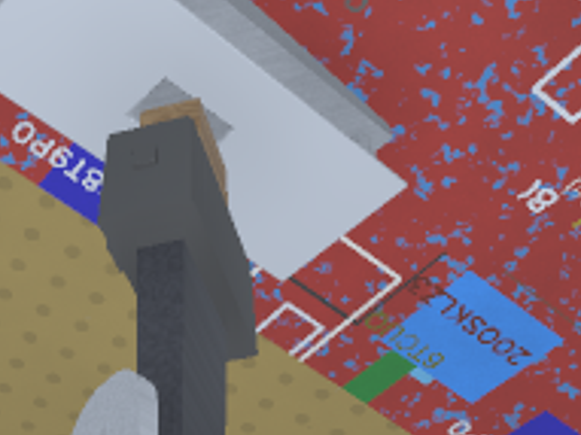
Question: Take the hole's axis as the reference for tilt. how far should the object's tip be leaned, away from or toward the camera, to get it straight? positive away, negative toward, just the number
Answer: +6°
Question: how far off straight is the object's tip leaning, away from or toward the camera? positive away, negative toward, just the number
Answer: -6°
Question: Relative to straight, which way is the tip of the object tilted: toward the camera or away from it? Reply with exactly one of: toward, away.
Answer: toward
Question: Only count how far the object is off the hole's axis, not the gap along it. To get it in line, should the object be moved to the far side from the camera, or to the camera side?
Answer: To the far side from the camera, 3.7 mm.
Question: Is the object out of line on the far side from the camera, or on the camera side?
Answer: On the camera side, 3.7 mm.
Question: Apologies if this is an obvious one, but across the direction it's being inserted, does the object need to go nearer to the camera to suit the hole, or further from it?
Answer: further
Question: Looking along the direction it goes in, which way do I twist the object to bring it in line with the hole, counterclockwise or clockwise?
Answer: Twist it 32° counterclockwise.
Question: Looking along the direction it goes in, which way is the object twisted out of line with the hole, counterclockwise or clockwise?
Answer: It's twisted 32° clockwise out of line.
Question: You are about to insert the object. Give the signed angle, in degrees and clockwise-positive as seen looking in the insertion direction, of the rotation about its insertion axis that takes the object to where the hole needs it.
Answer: -32°
